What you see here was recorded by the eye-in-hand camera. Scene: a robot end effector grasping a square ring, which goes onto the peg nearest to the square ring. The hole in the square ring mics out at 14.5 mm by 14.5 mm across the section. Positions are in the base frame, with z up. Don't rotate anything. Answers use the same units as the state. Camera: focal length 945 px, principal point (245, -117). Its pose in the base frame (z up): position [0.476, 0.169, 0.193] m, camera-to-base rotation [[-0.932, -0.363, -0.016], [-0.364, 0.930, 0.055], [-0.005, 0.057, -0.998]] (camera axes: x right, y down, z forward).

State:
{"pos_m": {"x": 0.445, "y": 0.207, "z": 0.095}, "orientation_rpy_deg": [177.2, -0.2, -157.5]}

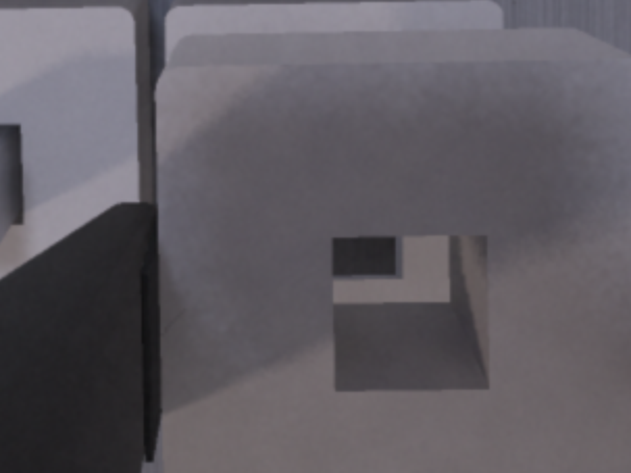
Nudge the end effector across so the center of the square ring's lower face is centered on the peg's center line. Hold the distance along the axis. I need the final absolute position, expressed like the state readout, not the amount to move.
{"x": 0.447, "y": 0.209, "z": 0.095}
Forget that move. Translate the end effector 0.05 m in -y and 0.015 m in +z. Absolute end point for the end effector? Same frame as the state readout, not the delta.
{"x": 0.445, "y": 0.157, "z": 0.110}
